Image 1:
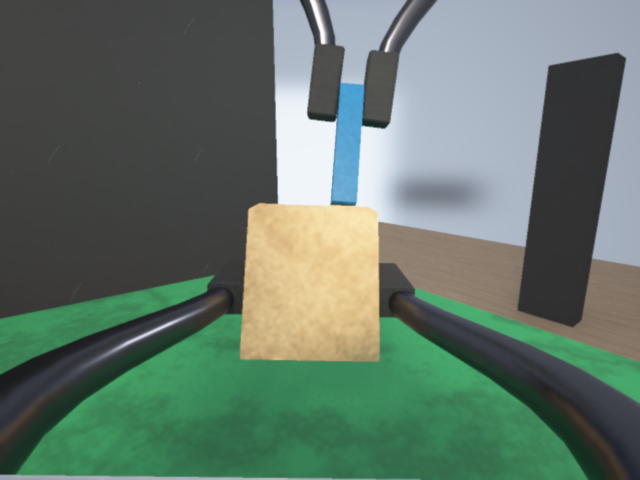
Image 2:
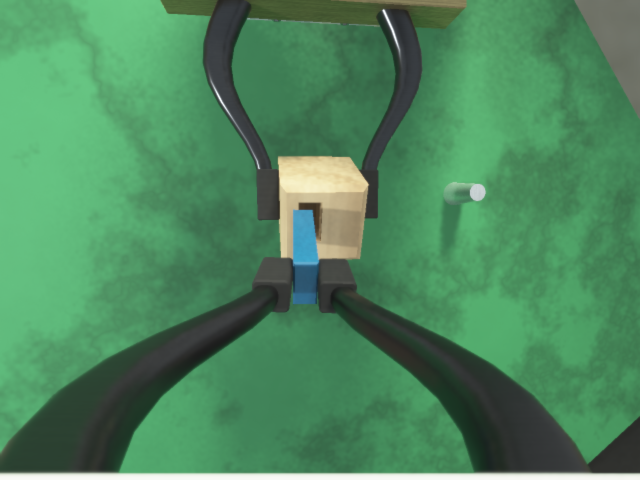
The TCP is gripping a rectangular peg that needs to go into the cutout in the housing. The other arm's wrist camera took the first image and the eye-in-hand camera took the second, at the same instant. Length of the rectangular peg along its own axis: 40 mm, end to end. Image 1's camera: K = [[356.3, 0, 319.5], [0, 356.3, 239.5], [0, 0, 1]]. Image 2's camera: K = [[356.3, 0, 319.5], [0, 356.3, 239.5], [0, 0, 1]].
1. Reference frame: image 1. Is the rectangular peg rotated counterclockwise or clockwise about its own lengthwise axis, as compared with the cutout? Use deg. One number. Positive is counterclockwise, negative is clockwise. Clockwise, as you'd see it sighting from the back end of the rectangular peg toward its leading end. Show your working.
Across its leading end, its midline runs from [332, 208] to [352, 210]
Matched to the cutout, that would run from [332, 208] to [352, 210]
So it's rolled about 0°
So: 0

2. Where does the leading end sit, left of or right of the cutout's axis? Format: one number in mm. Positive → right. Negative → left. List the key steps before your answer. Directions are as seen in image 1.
Leading end at [342, 209], cutout at [331, 217]
Gap along the axis ≈ 2.8 mm
Pushed straight in, it lands at [342, 218]
Its miss has a component of 10.4 px right
Scale that way ≈ 3.13 px/mm
Offset = 10.4 / 3.13 = 3.3 mm
So: 3.3

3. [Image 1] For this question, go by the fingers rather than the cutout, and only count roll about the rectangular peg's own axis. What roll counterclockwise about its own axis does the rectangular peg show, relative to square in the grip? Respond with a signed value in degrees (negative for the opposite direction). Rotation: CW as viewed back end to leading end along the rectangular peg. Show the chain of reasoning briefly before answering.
Across its leading end, its midline runs from [332, 208] to [352, 210]
Square in the fingers, that would run from [332, 208] to [352, 210]
So it's rolled about 0°
So: 0

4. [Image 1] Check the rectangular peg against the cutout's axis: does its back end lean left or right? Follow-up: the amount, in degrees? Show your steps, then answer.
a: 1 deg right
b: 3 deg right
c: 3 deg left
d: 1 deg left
Leading end at [342, 209]
30 mm back along its center line: [348, 123]
If it were straight, that would be at [342, 124]
The difference has a component of 5.1 px right
At about 2.96 px/mm, that's 5.1 / 2.96 = 1.7 mm
Its back end leans asin(1.7 / 30) = 3° that way, so its leading end points left
So: b
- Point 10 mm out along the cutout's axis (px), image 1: [332, 187]
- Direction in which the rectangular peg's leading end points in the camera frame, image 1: [-0.08, 0.98, -0.18]
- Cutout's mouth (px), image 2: [310, 222]
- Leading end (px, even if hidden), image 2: [302, 227]
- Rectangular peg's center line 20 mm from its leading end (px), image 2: [303, 251]
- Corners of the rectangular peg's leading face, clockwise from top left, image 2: [294, 210], [310, 210], [309, 243], [294, 243]
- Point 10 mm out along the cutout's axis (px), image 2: [312, 234]
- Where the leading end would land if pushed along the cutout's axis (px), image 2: [301, 224]

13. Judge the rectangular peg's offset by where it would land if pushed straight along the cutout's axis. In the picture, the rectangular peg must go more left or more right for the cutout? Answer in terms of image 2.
More right

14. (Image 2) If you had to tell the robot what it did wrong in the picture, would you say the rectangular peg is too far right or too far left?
I'd say it's too far left.
